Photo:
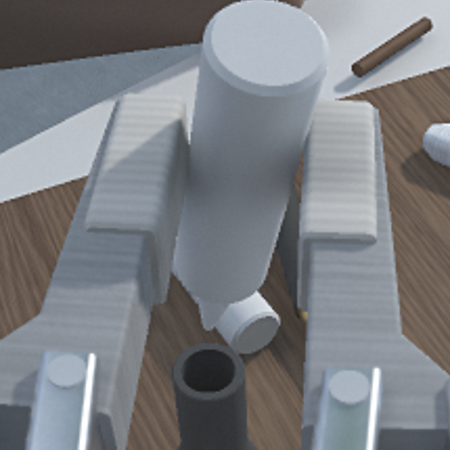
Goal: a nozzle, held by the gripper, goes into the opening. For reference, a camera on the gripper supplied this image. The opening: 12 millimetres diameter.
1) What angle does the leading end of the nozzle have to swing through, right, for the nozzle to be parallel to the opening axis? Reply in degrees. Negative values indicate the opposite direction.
7

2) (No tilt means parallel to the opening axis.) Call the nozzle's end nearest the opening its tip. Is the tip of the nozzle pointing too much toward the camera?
No

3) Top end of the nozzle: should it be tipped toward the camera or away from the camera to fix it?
away

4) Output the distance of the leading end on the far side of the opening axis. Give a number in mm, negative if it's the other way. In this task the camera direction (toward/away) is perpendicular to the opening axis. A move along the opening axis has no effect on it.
0.4

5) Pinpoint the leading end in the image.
[208, 325]

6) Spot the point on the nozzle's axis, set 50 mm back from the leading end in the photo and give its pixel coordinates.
[234, 200]

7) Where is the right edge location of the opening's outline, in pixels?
[235, 368]

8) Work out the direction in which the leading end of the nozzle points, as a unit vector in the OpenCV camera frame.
[-0.13, 0.55, 0.82]

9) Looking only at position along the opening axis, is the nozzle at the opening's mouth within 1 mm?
no

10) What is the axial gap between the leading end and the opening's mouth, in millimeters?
15.2 mm

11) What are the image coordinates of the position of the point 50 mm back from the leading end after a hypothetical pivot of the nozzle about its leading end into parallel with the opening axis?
[194, 142]

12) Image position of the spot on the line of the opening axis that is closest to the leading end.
[204, 327]

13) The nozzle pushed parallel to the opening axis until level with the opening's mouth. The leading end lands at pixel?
[211, 368]

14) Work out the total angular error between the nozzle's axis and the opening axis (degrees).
16 degrees
